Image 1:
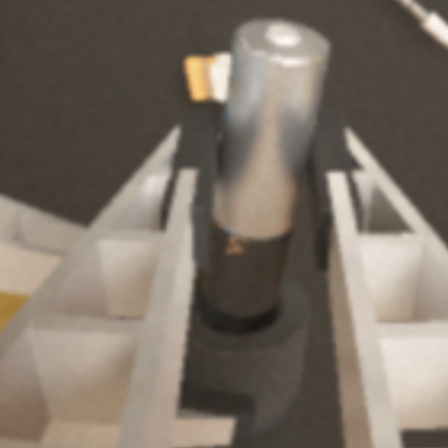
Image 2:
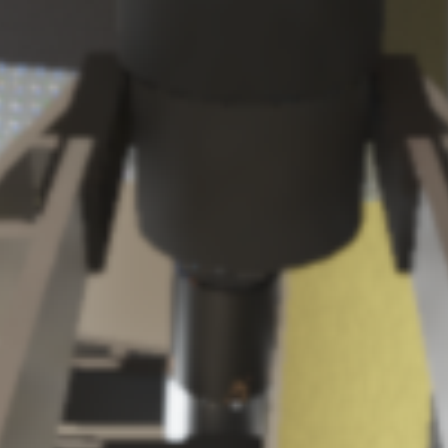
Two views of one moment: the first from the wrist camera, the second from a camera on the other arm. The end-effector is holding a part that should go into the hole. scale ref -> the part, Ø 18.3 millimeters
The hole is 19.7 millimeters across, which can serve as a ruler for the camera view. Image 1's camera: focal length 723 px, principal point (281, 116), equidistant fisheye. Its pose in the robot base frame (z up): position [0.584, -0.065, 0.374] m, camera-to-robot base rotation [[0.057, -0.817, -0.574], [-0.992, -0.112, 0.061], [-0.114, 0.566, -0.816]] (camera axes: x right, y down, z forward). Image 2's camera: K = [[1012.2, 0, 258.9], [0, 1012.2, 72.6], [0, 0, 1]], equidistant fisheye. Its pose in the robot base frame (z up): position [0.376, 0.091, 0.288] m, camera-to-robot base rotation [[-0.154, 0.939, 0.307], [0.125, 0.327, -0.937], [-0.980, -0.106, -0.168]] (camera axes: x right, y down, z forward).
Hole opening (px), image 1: (237, 303)
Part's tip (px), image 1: (240, 289)
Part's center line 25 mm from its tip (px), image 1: (253, 207)
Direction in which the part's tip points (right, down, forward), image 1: [-0.15, 0.85, 0.50]
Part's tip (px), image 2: (228, 257)
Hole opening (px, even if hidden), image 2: (250, 218)
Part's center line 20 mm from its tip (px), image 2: (222, 352)
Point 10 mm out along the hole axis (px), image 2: (249, 273)
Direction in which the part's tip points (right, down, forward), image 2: [0.07, -0.91, -0.40]
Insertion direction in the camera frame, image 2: [0.01, -0.94, -0.33]
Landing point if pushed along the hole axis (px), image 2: (228, 216)
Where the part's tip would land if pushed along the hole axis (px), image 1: (238, 312)

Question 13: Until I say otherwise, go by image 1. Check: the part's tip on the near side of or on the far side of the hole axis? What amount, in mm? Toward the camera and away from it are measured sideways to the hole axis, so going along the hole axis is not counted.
3.4 mm to the near side

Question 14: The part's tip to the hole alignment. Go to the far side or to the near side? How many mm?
3.4 mm to the far side

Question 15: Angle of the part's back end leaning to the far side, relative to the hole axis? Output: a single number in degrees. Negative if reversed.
-4

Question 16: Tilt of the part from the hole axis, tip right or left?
Left

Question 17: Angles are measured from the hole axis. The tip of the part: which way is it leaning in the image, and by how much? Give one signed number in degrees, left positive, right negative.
5°

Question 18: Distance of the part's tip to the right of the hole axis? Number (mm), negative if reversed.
0.5
